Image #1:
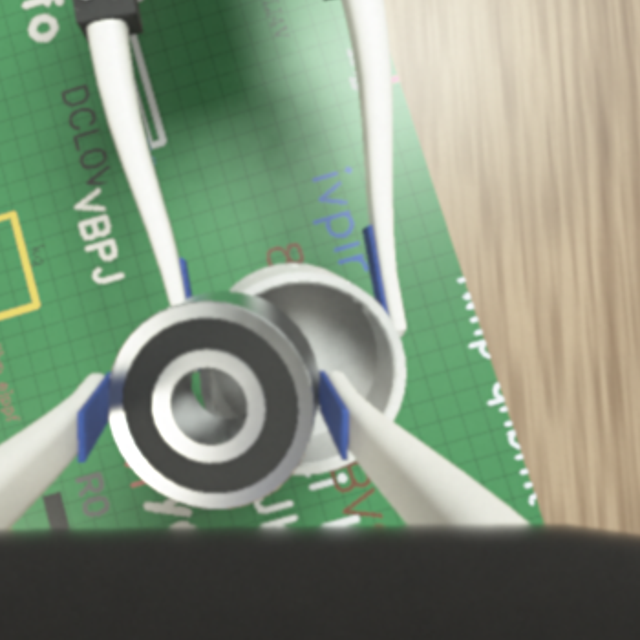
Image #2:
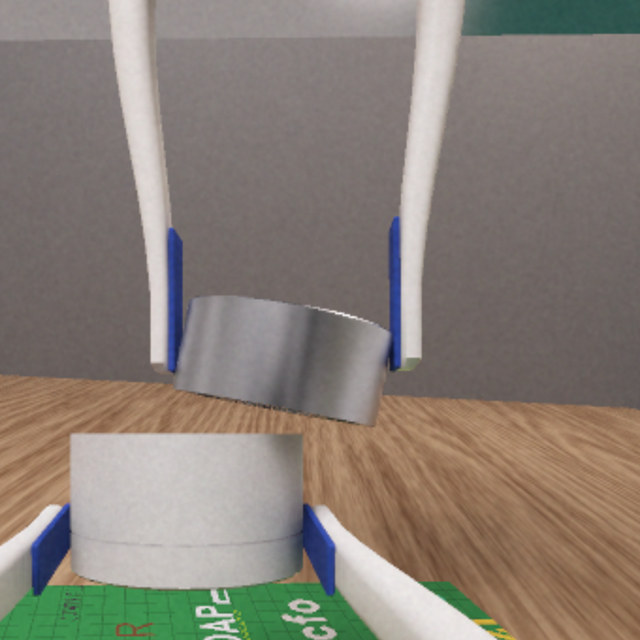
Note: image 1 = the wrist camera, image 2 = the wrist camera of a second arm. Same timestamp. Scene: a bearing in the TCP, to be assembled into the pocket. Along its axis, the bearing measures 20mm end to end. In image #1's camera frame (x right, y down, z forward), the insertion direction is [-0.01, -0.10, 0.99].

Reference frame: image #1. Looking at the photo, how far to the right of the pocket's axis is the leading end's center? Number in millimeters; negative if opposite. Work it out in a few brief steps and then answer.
Leading end at (226, 383), pocket at (302, 375)
Gap along the axis ≈ 5.7 mm
Pushed straight in, it lands at (226, 378)
Its miss has a component of 76.3 px to the left
Scale that way ≈ 3.95 px/mm
Offset = 76.3 / 3.95 = 19.3 mm
So: -19.3
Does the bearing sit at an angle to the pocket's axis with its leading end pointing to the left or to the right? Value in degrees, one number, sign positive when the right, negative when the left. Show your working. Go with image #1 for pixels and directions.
Leading end at (226, 383)
20 mm back along its center line: (208, 406)
If it were straight, that would be at (225, 407)
The difference has a component of 17.7 px to the left
At about 4.65 px/mm, that's 17.7 / 4.65 = 3.8 mm
Its rear end leans asin(3.8 / 20) = 11° that way, so its leading end points to the right
So: 11
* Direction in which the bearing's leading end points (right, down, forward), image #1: [0.18, -0.09, 0.98]
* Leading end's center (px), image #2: (272, 408)
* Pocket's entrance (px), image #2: (187, 433)
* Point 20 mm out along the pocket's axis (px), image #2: (187, 346)
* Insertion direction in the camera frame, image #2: [0.00, 1.00, -0.02]
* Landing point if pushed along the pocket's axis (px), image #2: (272, 433)
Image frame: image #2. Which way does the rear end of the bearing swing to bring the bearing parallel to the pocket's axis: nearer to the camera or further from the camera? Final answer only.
Further
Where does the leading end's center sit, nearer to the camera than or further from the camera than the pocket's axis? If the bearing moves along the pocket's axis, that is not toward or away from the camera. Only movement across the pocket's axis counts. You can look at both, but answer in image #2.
Nearer
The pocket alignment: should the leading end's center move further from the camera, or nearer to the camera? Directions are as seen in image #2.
Further
